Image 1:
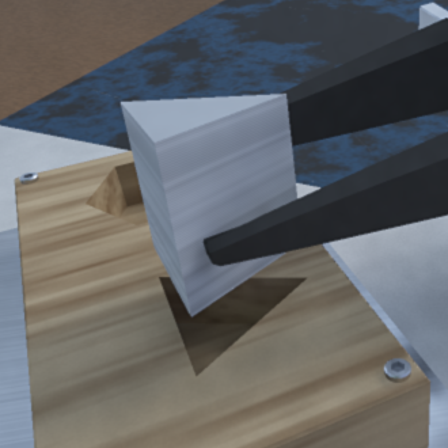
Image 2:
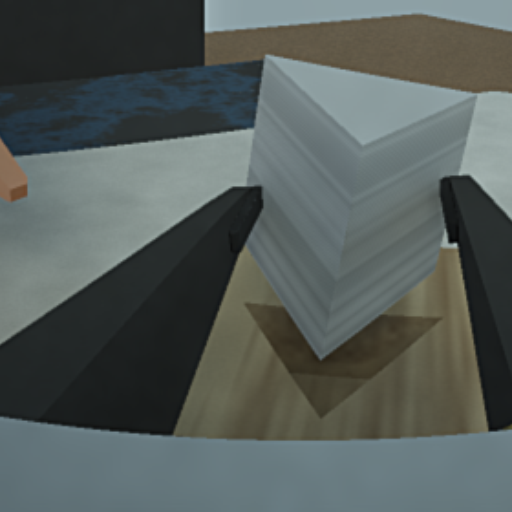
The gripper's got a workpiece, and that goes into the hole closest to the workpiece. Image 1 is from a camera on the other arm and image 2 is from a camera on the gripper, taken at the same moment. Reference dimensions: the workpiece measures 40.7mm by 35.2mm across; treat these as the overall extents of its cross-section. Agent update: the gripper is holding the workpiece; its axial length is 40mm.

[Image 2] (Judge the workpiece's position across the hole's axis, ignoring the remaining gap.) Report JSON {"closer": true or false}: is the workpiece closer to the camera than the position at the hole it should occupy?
{"closer": true}

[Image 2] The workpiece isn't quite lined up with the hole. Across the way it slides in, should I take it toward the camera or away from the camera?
away

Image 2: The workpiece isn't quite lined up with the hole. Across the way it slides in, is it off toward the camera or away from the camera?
toward

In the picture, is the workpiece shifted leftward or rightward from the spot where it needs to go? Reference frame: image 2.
It's shifted leftward.

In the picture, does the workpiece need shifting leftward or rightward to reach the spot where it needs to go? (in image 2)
It needs shifting rightward.

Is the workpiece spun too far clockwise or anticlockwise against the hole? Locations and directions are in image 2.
anticlockwise

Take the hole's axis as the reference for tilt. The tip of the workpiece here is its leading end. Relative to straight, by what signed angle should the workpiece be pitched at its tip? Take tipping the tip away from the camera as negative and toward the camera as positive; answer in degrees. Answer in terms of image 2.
+4°

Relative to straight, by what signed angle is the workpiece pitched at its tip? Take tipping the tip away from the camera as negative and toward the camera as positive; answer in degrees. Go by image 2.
-4°

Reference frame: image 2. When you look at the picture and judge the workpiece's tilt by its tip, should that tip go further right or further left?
The tip should go further right.

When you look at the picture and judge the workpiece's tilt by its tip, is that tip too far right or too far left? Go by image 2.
The tip is too far left.

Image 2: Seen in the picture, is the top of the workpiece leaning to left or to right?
right
